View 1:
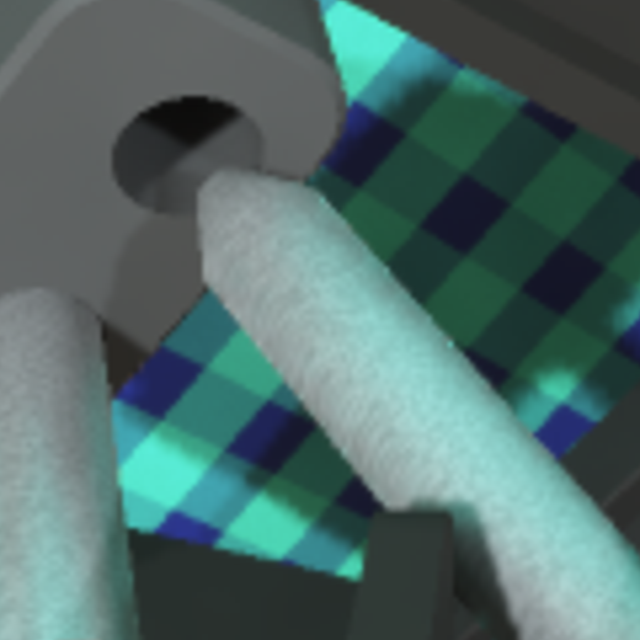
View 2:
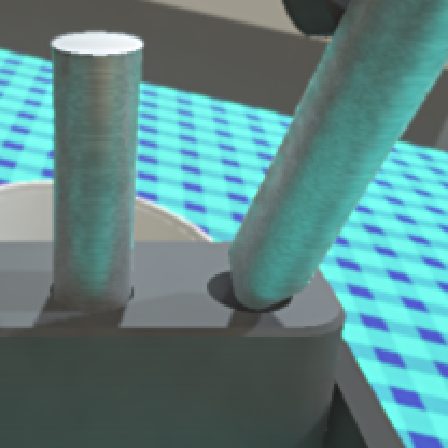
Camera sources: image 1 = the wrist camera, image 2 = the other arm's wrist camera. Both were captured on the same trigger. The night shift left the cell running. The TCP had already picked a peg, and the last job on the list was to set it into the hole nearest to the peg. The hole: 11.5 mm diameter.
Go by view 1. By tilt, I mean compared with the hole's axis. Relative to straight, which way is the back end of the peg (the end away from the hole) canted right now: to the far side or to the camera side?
Far side
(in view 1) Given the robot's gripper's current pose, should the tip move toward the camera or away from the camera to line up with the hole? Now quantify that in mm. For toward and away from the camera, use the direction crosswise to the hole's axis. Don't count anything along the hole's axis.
toward, 2.9 mm
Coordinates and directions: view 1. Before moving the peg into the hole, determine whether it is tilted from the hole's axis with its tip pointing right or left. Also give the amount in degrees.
left, 21°
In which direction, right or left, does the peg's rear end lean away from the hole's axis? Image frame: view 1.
right
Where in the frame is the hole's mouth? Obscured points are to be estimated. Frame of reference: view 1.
(189, 157)
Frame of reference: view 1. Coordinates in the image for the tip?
(224, 192)
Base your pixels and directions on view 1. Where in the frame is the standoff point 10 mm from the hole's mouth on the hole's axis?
(205, 243)
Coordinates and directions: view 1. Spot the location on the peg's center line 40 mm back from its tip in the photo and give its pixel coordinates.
(526, 551)
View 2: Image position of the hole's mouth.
(249, 290)
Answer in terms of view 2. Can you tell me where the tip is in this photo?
(251, 294)
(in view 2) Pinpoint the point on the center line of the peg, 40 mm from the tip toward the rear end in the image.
(394, 37)
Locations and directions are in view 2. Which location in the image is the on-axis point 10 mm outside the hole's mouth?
(257, 225)
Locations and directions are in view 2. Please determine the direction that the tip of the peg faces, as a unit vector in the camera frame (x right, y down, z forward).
[-0.18, 0.71, 0.68]
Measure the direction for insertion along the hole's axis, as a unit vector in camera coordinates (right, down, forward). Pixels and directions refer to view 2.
[0.00, 0.91, 0.42]
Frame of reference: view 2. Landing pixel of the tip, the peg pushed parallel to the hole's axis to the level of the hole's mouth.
(250, 304)
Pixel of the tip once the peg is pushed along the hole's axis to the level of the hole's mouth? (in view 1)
(222, 180)
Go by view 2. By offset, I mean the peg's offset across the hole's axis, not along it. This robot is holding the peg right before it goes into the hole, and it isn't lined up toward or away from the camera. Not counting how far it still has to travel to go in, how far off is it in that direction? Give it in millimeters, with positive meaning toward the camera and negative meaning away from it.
+3.5 mm
